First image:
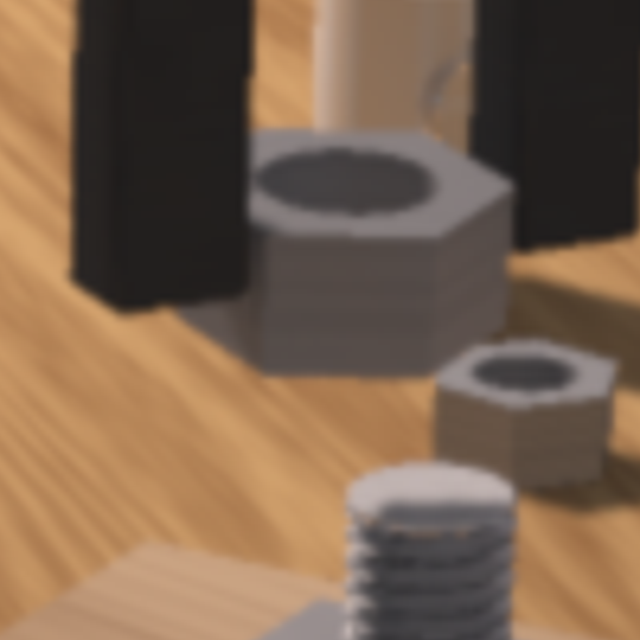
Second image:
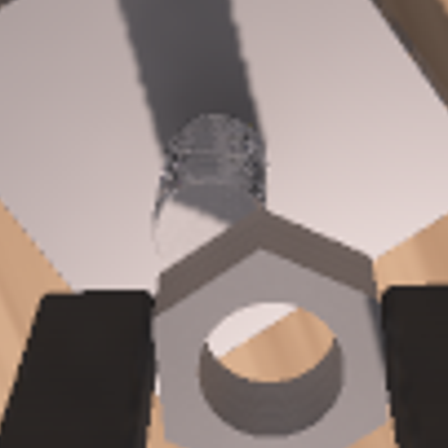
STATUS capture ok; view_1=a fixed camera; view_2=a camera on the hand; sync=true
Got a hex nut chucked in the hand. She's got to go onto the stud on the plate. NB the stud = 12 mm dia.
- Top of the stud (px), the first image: (432, 492)
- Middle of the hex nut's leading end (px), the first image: (340, 325)
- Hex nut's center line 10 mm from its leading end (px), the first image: (347, 184)
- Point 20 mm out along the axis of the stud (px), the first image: (443, 210)
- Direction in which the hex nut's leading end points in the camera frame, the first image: [-0.02, 0.88, 0.48]
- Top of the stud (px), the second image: (211, 233)
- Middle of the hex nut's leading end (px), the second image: (269, 319)
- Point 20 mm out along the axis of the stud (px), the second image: (203, 330)
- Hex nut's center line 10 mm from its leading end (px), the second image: (271, 369)
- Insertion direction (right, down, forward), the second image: [-0.02, -0.23, 0.97]
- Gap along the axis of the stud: 11.7 mm
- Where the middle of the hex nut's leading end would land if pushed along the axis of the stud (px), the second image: (268, 264)
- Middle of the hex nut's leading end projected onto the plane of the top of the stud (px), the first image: (334, 488)
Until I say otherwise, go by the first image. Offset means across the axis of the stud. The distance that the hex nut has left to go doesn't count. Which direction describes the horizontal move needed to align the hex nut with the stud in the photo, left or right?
Right
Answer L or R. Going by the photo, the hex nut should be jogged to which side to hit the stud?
R
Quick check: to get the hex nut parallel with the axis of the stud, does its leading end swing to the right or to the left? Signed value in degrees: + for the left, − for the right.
-1
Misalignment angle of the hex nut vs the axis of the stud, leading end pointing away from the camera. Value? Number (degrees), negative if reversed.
3
